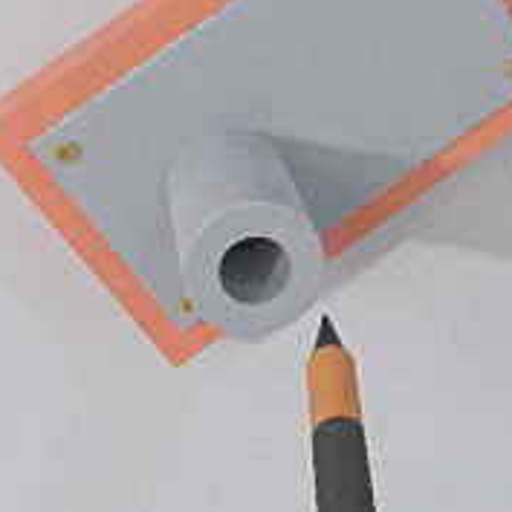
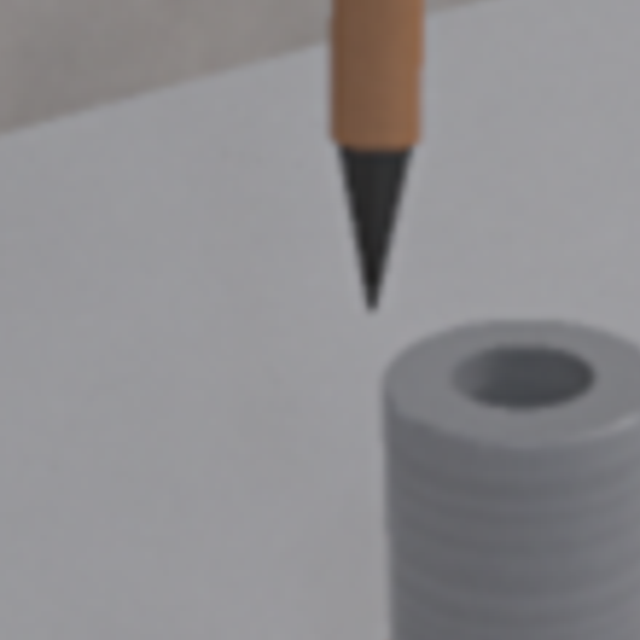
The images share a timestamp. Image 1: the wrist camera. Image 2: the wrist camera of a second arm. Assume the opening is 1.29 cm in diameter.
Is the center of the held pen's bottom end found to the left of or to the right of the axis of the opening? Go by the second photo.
Left

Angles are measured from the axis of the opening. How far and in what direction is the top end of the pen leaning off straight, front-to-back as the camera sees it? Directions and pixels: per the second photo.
9° away from the camera

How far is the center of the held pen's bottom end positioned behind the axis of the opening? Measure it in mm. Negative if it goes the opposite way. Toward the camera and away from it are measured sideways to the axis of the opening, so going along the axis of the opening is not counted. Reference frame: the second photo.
1

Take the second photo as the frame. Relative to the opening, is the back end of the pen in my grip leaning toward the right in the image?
Yes

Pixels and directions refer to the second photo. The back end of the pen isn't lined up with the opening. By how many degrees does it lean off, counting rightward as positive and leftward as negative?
+3°
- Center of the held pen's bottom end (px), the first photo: [325, 316]
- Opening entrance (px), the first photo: [255, 270]
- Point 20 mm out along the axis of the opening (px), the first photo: [270, 318]
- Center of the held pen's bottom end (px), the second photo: [371, 310]
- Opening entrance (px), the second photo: [522, 376]
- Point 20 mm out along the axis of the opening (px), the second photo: [521, 164]
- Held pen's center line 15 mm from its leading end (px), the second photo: [375, 141]
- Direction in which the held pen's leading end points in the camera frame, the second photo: [-0.01, 0.97, 0.24]
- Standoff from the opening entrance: 6 mm
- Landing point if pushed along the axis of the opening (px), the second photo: [374, 375]
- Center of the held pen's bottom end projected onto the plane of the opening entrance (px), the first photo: [318, 301]
